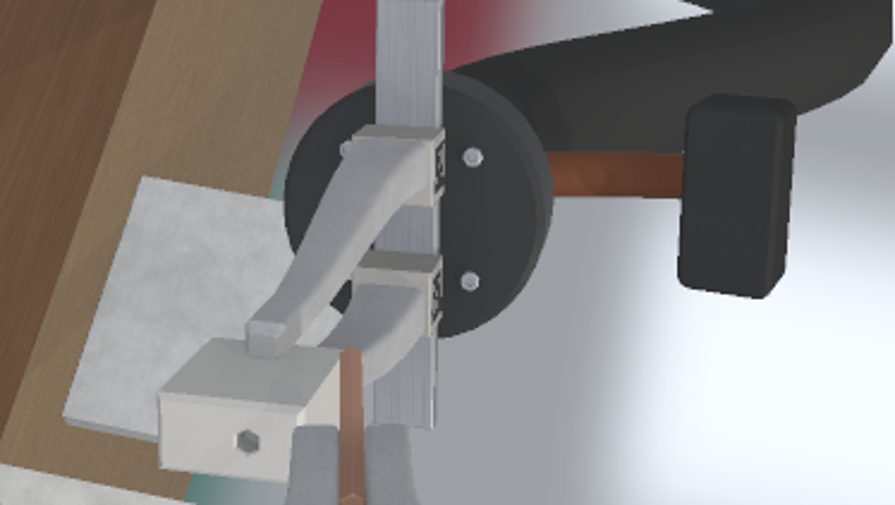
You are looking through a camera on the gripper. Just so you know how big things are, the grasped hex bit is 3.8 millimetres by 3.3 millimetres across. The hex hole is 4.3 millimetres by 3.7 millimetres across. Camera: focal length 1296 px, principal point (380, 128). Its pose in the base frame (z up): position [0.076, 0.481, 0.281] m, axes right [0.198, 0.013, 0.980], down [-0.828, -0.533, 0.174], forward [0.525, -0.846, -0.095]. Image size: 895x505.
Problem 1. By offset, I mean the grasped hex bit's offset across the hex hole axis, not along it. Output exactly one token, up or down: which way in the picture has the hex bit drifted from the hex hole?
up
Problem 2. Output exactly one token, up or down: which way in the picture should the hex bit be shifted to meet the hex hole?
down
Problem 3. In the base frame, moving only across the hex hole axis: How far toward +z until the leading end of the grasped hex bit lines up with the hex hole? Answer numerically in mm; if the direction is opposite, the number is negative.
-14.8
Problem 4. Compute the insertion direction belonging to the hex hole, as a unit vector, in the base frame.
[0.70, -0.70, 0.10]
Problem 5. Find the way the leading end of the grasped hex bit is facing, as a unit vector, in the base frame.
[0.70, -0.69, -0.16]
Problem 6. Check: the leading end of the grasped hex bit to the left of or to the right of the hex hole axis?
Right
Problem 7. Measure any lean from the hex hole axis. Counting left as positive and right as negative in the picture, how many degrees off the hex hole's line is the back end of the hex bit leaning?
-15°
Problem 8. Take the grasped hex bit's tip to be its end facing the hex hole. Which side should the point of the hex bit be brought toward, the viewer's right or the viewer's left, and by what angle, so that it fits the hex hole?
The viewer's right, 15°
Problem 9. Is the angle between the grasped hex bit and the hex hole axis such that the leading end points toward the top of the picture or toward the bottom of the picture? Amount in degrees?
Up, 3 degrees
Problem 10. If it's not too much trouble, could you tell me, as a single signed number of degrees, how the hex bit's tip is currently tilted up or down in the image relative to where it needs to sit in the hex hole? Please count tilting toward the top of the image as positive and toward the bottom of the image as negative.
+3°
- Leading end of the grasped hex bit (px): (351, 357)
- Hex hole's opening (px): (246, 442)
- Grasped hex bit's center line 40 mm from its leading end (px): (352, 487)
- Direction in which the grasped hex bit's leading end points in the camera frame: [-0.03, -0.24, 0.97]
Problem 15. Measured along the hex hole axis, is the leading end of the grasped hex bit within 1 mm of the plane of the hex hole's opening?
Yes
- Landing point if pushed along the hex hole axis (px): (351, 355)
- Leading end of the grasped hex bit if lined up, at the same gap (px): (245, 444)
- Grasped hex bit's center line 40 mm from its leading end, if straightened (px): (272, 470)
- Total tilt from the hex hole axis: 15 degrees
